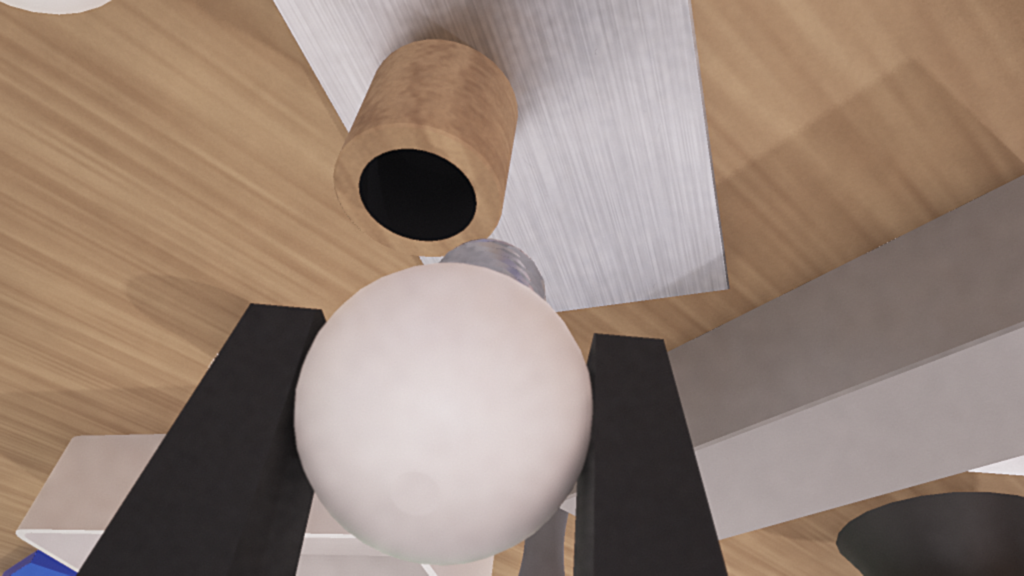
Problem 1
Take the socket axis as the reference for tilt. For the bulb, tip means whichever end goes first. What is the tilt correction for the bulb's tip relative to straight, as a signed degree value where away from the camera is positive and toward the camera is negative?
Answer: -29°

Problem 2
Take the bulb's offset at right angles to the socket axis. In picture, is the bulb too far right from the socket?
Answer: Yes

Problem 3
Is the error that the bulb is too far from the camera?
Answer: Yes

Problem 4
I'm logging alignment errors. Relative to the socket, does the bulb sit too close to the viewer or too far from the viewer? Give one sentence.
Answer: It sits too far from the viewer.

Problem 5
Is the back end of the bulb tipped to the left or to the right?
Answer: left

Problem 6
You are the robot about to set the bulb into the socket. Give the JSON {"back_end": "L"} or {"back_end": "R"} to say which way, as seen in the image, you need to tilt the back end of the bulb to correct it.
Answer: {"back_end": "R"}

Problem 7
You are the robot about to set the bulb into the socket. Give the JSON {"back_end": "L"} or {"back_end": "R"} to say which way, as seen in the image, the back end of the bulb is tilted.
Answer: {"back_end": "L"}
